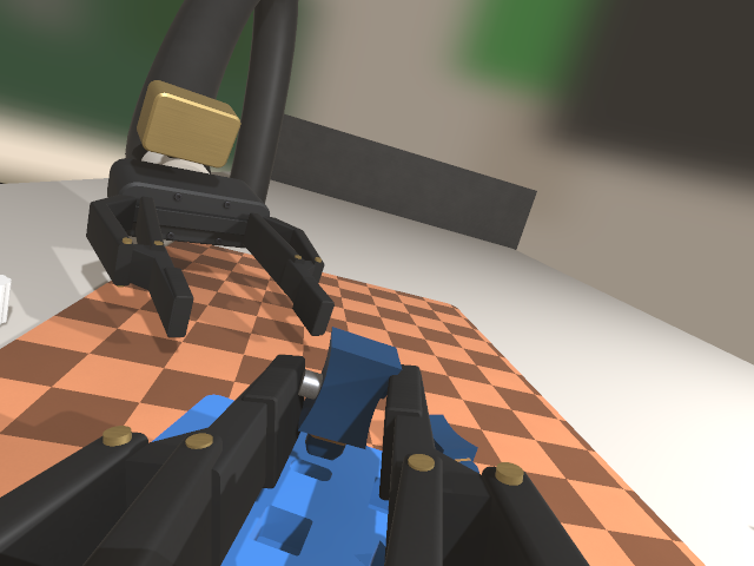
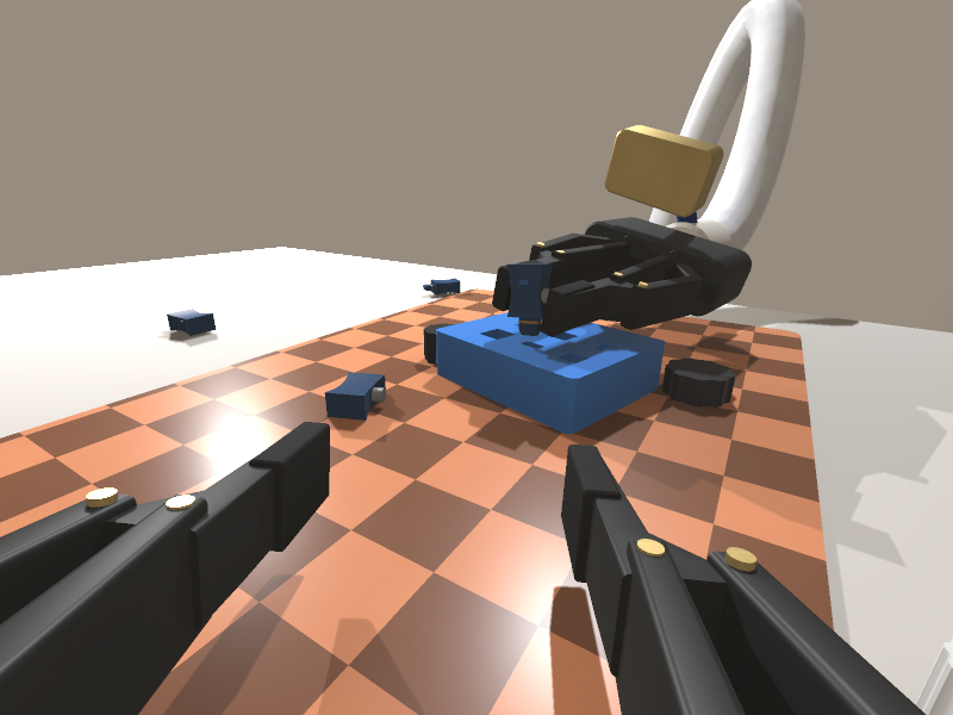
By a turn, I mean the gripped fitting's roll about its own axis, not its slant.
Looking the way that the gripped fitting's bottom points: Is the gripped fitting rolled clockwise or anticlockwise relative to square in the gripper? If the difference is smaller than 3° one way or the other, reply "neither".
Anticlockwise
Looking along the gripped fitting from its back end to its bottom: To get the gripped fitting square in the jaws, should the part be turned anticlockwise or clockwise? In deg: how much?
10° clockwise
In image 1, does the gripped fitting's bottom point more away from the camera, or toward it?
Away
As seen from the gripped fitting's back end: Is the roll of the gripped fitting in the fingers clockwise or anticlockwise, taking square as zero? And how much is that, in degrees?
10° anticlockwise
